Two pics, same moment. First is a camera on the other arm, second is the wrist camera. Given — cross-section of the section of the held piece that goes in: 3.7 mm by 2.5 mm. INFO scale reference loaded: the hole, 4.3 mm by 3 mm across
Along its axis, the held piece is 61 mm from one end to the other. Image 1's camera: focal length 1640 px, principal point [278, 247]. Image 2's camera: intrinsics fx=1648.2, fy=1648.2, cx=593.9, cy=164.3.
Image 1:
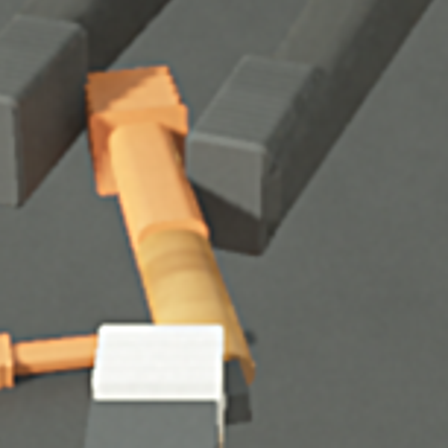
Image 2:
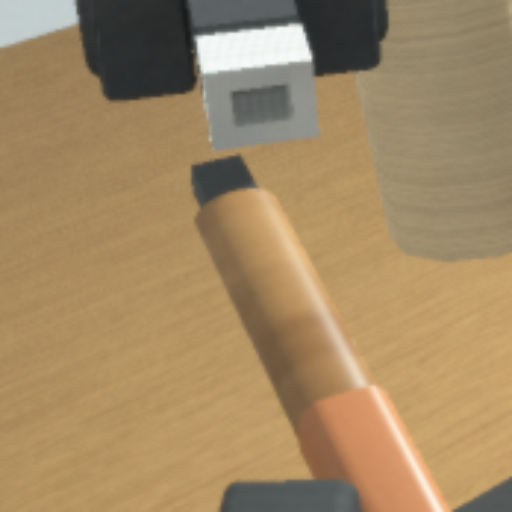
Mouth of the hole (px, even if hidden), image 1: [163, 365]
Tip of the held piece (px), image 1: [224, 411]
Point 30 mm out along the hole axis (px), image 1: [185, 138]
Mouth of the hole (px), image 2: [262, 105]
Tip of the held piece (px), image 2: [215, 171]
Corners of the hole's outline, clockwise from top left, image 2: [230, 91], [289, 83], [293, 119], [234, 126]
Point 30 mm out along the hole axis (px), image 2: [325, 354]
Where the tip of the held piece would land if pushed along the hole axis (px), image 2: [214, 166]
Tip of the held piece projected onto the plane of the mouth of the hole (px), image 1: [224, 418]
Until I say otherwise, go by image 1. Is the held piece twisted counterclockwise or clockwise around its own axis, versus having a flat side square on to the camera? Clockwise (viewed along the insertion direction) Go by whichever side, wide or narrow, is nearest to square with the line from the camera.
Counterclockwise
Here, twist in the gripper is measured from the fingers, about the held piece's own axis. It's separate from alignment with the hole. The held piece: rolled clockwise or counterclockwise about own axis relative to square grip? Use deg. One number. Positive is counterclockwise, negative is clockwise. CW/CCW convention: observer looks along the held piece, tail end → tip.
-7.8
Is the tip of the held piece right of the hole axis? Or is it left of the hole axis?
Right
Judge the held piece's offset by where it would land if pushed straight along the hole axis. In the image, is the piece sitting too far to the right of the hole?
Yes
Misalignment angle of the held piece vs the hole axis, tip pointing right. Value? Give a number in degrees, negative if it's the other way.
10.2
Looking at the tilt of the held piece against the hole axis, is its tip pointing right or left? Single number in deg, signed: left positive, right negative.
-10.2
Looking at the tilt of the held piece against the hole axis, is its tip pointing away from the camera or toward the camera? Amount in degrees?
Toward, 9.6 degrees
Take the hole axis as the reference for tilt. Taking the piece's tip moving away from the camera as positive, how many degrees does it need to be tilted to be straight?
9.6°
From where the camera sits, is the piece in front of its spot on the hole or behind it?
behind
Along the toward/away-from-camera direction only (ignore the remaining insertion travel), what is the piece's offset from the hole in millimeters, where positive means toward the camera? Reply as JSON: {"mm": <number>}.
{"mm": -4.3}
